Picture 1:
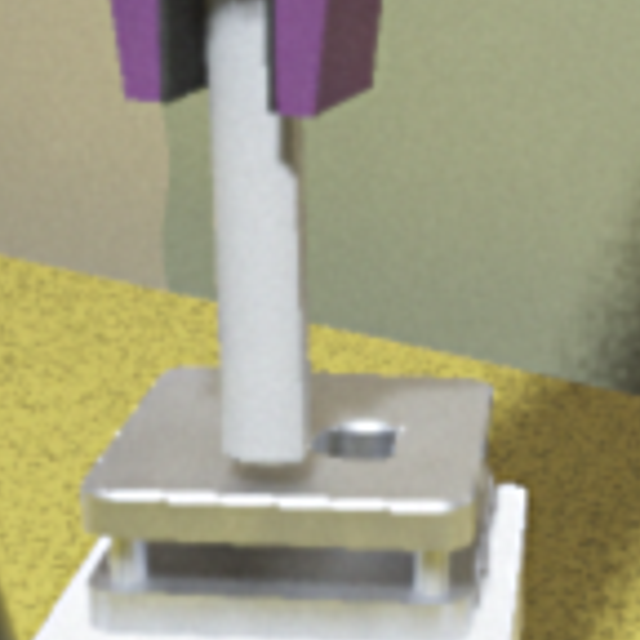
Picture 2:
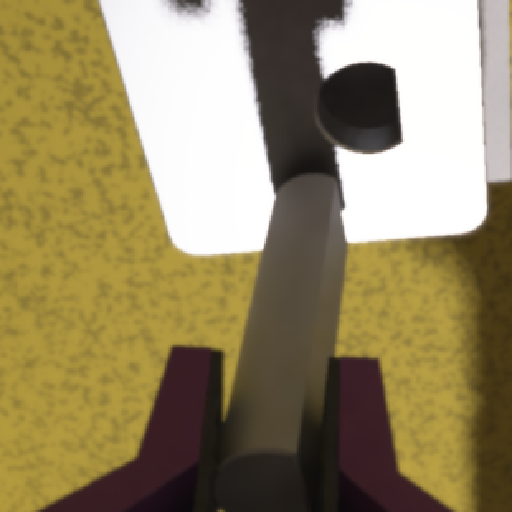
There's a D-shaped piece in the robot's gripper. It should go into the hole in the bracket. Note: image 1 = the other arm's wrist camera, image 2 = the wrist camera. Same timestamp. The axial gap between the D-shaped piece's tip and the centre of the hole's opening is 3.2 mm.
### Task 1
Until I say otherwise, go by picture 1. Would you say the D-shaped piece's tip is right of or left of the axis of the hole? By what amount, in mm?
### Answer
11.4 mm left
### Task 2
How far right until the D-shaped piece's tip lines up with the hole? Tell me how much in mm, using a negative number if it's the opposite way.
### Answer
+11.4
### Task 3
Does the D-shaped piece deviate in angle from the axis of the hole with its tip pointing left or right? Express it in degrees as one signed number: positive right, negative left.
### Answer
+1
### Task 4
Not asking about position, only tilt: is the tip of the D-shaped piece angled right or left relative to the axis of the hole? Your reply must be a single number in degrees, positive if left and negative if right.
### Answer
-1
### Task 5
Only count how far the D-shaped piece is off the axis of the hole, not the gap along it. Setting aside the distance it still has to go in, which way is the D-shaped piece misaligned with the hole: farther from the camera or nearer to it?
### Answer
Nearer
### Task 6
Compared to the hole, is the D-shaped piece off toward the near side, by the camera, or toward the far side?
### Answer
Toward the near side, 13.6 mm.
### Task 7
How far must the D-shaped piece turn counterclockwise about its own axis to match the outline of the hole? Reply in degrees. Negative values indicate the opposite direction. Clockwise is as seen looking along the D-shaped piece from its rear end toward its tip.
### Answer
-2
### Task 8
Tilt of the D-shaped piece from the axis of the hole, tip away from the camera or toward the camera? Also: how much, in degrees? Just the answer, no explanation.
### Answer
7° toward
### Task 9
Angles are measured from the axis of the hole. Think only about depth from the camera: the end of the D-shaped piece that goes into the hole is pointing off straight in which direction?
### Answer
Toward the camera
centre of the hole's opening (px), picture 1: [363, 441]
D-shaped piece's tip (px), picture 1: [277, 452]
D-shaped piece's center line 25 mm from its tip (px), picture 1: [271, 261]
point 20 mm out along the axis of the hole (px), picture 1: [362, 301]
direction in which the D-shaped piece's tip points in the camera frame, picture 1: [-0.01, 0.97, 0.24]
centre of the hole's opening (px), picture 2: [367, 109]
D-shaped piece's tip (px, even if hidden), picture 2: [316, 213]
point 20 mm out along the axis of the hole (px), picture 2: [366, 194]
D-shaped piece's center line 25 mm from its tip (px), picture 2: [301, 309]
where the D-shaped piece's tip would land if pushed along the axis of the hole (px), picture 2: [317, 200]
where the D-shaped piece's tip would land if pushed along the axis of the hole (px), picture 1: [277, 475]
